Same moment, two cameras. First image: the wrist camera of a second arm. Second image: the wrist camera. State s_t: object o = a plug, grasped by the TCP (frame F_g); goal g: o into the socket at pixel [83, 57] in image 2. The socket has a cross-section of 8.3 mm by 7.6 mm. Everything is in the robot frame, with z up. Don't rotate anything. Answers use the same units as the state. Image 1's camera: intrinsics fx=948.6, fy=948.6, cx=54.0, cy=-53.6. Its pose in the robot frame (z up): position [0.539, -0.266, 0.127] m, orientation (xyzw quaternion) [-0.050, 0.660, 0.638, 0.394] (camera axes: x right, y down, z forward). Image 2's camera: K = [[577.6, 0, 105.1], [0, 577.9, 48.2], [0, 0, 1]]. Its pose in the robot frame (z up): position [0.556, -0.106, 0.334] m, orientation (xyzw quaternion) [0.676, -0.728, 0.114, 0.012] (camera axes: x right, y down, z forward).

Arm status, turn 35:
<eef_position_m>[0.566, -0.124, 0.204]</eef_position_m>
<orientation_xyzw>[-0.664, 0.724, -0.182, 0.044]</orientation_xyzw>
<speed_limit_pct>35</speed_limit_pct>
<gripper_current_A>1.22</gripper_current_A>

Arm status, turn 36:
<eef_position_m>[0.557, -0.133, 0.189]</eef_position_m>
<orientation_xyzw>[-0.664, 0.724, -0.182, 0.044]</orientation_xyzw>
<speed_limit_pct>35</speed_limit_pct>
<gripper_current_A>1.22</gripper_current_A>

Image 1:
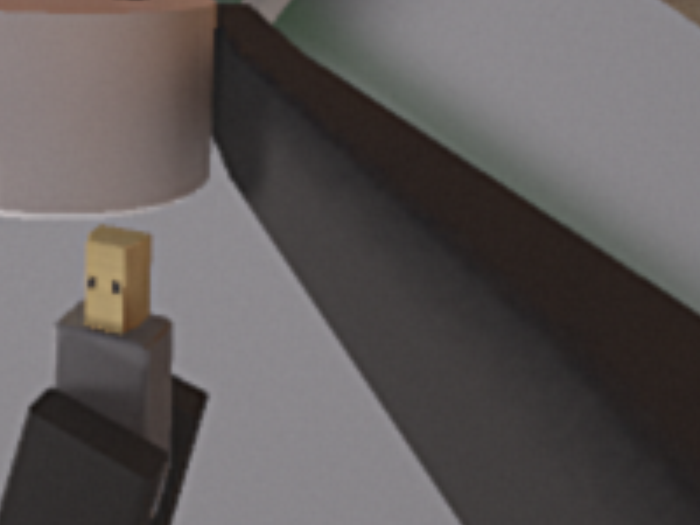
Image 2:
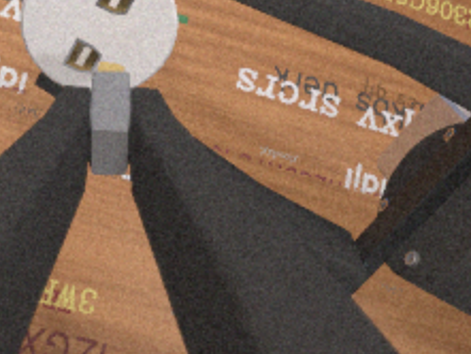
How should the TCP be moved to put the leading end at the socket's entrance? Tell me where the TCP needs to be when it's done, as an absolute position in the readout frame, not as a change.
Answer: [0.563, -0.126, 0.183]
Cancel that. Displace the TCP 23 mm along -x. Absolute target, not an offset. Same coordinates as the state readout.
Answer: [0.534, -0.133, 0.189]
